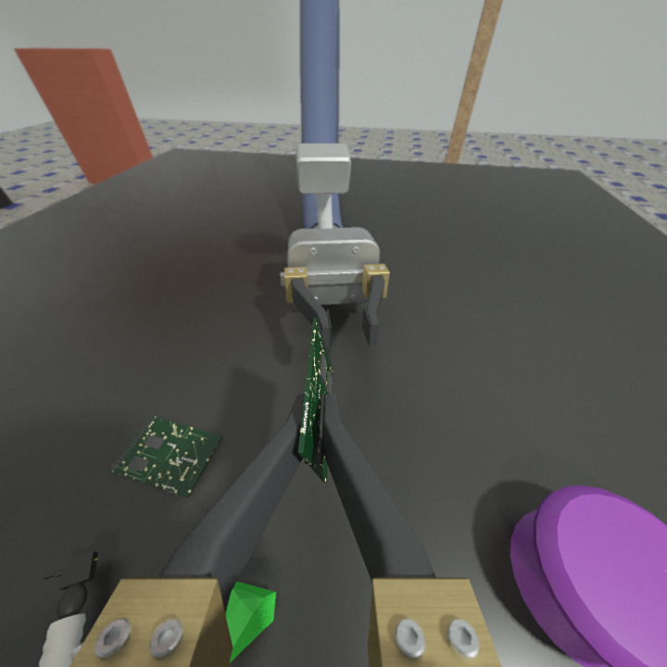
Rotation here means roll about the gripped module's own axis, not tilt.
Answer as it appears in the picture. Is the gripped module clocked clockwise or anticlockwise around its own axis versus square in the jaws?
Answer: anticlockwise
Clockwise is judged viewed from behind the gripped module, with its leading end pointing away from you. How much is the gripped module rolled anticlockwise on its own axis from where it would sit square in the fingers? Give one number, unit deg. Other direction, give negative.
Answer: +10
